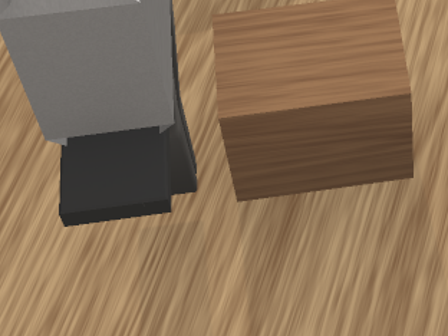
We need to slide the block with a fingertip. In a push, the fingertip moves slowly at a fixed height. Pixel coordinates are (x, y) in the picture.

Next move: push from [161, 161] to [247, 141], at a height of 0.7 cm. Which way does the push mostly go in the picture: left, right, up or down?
right

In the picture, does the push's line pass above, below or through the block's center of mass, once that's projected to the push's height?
Through it

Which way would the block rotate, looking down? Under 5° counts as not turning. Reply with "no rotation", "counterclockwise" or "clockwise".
no rotation
